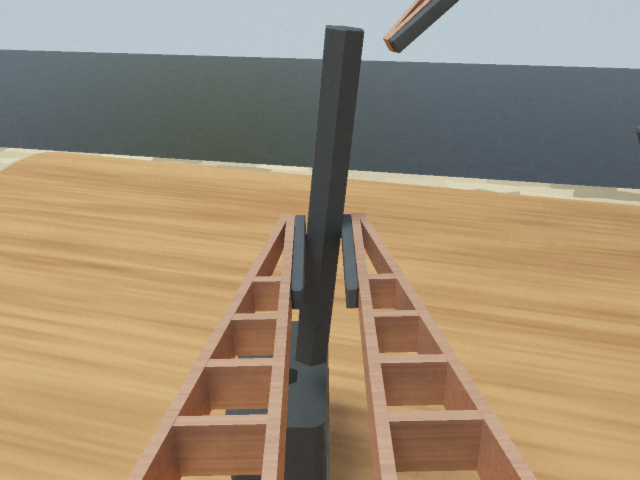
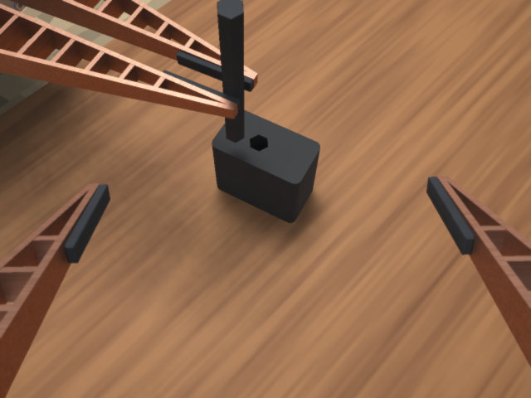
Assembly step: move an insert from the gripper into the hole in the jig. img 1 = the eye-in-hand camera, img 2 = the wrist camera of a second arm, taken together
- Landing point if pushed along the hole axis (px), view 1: (312, 394)
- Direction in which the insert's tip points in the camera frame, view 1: [-0.09, 0.91, 0.39]
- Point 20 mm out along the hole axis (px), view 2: (259, 115)

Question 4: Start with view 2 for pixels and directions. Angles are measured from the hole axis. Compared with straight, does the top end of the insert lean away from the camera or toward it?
toward
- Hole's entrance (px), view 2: (258, 142)
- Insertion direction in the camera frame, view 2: [-0.01, 0.48, 0.88]
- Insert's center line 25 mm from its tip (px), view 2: (233, 102)
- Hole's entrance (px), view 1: (282, 376)
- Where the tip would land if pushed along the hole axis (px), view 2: (236, 149)
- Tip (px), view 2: (235, 133)

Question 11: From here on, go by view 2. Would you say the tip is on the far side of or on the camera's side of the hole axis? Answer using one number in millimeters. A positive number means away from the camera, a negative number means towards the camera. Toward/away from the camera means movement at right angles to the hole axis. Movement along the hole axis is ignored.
-3

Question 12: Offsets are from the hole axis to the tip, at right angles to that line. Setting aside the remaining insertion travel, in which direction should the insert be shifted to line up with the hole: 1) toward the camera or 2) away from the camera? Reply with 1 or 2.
2
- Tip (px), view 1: (310, 356)
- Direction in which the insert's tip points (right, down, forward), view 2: [-0.03, 0.36, 0.93]
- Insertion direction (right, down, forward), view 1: [0.02, 0.88, 0.47]

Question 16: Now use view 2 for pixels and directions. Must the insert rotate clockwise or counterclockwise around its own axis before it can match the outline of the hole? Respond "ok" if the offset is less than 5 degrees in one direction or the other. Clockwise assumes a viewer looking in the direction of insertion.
ok
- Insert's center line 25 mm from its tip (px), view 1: (320, 266)

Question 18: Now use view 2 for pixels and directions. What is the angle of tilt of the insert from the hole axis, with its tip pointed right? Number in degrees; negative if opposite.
-1

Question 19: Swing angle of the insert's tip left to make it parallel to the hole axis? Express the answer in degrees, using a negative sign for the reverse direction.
-1

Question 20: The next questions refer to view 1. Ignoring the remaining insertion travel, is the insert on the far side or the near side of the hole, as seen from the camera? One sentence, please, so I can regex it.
It is on the near side.
